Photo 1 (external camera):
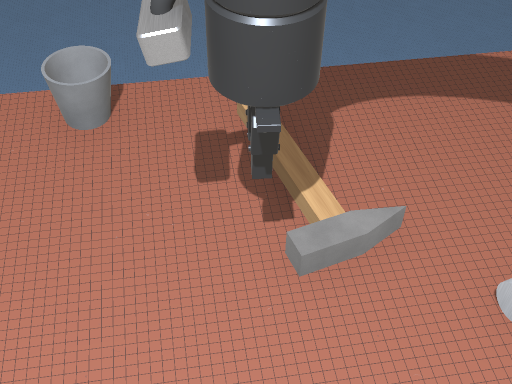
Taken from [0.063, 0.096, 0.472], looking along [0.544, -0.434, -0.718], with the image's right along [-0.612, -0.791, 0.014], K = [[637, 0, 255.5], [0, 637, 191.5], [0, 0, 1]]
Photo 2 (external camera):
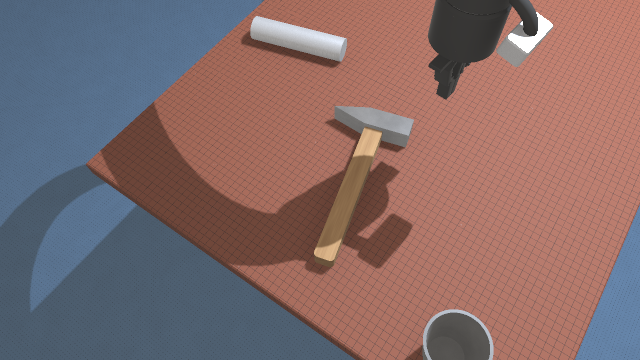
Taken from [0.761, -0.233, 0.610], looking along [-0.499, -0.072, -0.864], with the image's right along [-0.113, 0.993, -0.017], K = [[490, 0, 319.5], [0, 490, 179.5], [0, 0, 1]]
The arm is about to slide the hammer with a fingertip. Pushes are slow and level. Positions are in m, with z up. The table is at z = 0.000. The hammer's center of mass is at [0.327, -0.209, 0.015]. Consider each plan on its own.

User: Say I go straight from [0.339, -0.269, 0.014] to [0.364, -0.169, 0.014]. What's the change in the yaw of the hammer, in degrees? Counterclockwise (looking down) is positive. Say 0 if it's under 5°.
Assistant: 59

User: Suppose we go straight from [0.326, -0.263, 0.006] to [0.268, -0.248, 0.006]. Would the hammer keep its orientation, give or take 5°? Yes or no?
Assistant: No

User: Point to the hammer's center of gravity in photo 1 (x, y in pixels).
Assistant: [332, 228]

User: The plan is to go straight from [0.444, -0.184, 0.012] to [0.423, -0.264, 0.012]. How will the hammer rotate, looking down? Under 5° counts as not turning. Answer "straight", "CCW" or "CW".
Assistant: CW

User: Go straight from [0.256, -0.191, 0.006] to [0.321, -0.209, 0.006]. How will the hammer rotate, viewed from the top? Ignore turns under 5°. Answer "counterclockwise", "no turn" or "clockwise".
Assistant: no turn

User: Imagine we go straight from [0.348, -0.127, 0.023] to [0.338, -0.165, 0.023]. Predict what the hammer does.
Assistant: It slides along with almost no turn.

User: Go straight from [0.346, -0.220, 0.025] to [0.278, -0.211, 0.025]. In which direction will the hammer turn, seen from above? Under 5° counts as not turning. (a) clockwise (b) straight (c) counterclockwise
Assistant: a

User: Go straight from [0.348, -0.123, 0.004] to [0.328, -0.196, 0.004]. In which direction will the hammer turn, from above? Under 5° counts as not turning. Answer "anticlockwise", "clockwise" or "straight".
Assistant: straight

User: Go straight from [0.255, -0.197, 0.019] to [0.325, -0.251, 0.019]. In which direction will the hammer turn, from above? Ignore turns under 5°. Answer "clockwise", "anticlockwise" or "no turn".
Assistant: anticlockwise

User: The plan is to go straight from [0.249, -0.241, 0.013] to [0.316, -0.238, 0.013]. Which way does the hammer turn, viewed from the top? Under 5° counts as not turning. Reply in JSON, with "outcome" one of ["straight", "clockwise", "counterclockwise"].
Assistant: {"outcome": "counterclockwise"}

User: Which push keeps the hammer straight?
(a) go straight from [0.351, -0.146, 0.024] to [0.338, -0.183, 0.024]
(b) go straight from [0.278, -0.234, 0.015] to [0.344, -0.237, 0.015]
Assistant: (a)
